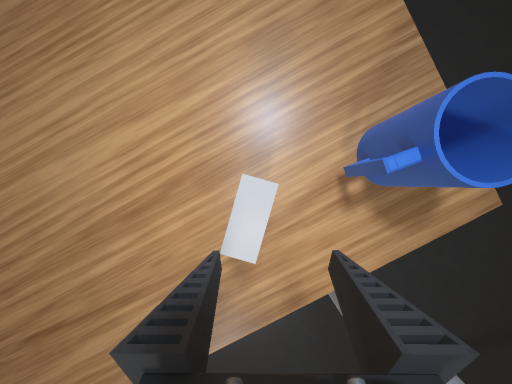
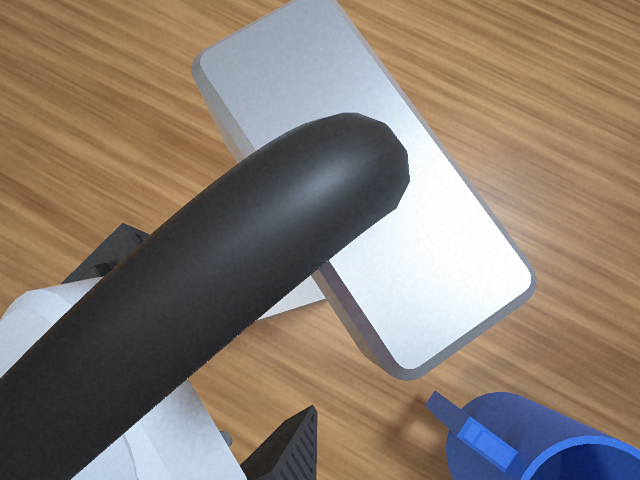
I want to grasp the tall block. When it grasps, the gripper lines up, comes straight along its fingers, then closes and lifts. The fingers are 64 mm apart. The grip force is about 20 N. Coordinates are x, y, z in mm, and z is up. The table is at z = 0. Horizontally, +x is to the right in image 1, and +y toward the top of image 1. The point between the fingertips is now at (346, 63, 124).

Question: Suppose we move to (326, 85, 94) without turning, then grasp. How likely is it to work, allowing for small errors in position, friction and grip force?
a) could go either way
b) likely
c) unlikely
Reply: b

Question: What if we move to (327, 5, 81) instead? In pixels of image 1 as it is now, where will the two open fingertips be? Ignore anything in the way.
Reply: (208, 307) and (285, 307)

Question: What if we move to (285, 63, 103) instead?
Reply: (139, 247) and (230, 247)

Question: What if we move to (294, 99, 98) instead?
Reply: (155, 195) and (244, 195)

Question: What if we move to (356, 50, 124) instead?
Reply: (238, 281) and (347, 281)

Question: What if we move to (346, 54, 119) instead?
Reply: (222, 271) and (326, 271)

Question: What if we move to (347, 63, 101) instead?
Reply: (229, 246) and (319, 246)

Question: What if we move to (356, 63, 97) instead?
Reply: (242, 245) and (329, 244)

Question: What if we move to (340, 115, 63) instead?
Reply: (227, 176) and (298, 175)
